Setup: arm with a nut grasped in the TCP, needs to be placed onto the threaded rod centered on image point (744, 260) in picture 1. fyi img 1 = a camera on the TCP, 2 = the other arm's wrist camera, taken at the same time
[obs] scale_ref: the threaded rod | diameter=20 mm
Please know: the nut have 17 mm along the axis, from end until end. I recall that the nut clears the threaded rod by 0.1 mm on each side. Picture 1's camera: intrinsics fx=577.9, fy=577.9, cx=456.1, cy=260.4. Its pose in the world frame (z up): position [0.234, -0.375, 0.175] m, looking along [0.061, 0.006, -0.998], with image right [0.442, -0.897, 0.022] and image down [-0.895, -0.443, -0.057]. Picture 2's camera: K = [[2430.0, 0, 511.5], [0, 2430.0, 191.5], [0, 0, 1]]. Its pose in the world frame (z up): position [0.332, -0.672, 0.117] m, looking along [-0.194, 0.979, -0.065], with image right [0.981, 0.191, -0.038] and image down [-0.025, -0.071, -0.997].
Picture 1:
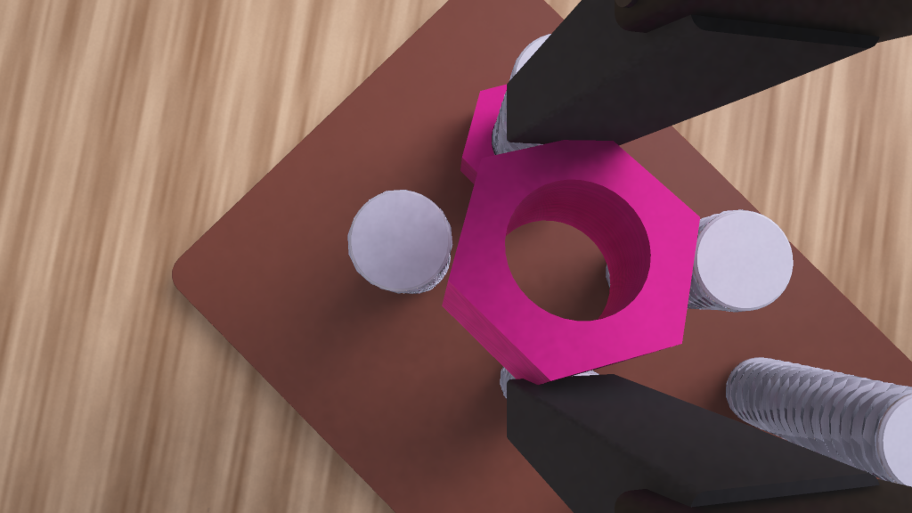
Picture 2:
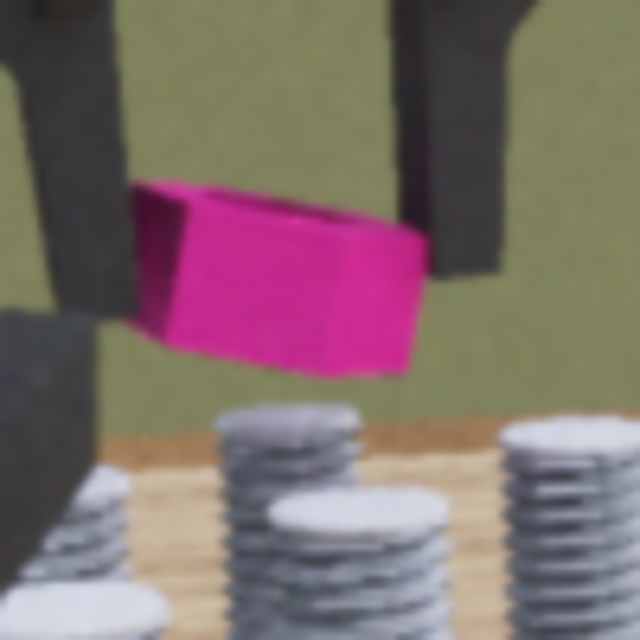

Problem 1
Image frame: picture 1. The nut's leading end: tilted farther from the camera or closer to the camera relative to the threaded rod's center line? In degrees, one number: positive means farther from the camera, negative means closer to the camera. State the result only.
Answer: -5

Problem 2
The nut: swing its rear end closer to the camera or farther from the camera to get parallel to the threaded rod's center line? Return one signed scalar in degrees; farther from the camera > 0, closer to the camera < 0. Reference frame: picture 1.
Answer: -5

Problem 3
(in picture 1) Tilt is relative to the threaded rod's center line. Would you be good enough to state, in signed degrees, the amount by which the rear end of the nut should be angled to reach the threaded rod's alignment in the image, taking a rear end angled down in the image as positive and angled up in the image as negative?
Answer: +12°

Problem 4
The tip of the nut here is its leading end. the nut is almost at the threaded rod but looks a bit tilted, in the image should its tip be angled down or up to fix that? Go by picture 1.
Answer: its tip should be angled up.

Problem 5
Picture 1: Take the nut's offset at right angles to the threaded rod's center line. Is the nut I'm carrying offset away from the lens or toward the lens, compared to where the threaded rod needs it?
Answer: It's offset toward the lens.
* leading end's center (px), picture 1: (549, 278)
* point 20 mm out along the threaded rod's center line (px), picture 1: (811, 252)
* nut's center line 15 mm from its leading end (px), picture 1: (574, 252)
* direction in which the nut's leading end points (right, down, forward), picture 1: [-0.07, 0.28, 0.96]
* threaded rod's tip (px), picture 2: (357, 504)
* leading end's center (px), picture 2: (257, 345)
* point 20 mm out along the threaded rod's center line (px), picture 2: (349, 318)
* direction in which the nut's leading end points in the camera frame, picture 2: [-0.19, 0.98, 0.06]
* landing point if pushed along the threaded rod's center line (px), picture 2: (262, 449)
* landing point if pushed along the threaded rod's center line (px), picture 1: (537, 280)
